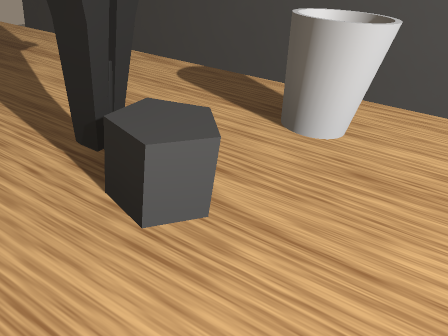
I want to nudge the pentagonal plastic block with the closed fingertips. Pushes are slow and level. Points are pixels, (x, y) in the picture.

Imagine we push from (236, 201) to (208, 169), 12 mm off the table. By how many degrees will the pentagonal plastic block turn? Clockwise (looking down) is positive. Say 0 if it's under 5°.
-34
